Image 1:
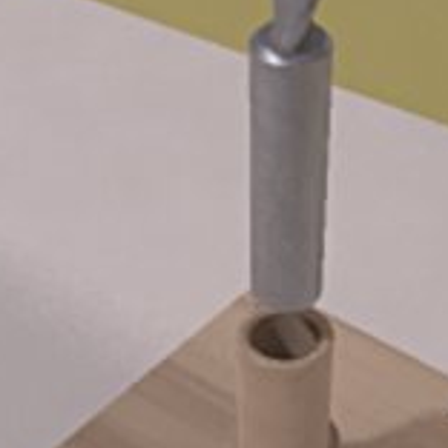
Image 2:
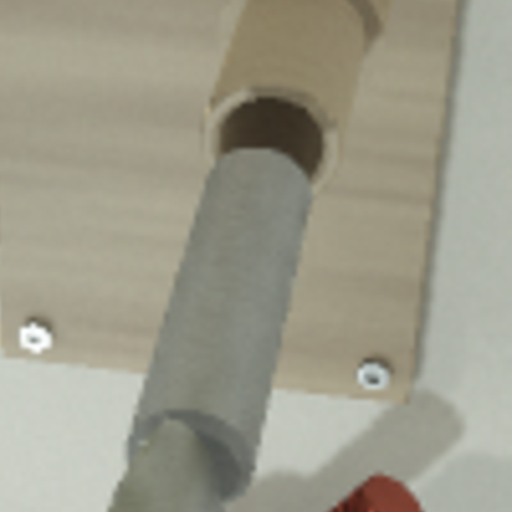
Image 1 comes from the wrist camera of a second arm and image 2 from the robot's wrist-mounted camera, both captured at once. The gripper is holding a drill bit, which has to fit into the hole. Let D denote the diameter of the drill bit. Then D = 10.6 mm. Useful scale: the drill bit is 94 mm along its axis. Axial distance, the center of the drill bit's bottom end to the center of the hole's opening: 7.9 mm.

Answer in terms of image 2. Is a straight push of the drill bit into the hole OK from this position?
Yes. It's lined up and straight, so guide it straight in.
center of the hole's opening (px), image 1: (285, 332)
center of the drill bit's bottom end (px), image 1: (286, 293)
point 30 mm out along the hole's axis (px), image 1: (289, 170)
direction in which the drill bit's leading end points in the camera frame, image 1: [-0.01, 0.68, 0.73]
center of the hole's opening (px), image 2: (270, 147)
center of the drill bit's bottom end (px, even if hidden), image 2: (259, 188)
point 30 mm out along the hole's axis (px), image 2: (225, 319)
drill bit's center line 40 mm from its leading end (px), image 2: (192, 450)
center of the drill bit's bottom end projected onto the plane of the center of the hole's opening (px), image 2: (270, 147)
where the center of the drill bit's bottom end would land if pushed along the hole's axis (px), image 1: (285, 333)
